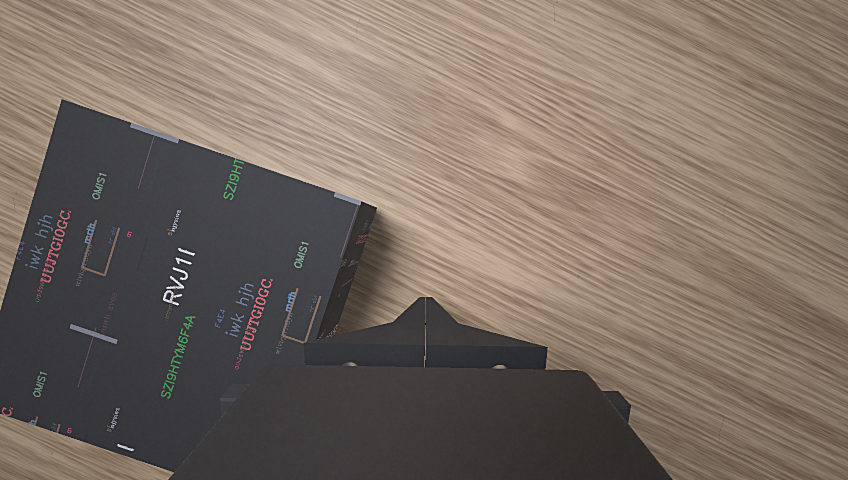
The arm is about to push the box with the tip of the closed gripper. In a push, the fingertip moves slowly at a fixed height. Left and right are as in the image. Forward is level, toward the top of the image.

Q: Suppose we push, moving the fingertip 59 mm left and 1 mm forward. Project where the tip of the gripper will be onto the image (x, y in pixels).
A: (294, 301)

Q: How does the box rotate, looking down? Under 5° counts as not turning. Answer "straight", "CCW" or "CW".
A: straight
